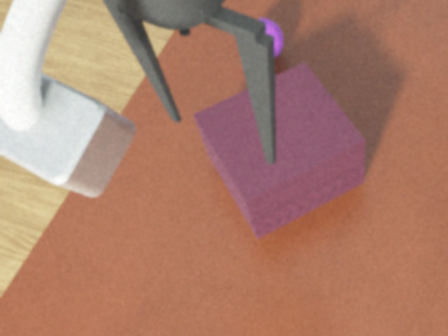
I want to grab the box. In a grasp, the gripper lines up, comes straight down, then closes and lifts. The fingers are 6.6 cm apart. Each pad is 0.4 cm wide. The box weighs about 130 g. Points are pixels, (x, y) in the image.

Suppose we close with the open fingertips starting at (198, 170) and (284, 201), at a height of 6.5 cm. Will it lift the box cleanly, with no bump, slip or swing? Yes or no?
No
